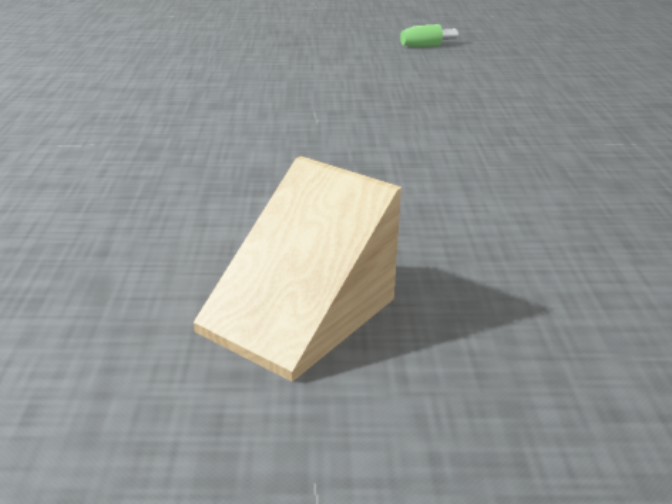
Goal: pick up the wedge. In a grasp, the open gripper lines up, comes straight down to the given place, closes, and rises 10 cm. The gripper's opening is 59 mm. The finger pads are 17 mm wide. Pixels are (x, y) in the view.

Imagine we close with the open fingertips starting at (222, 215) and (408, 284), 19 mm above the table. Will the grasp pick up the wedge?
Yes.
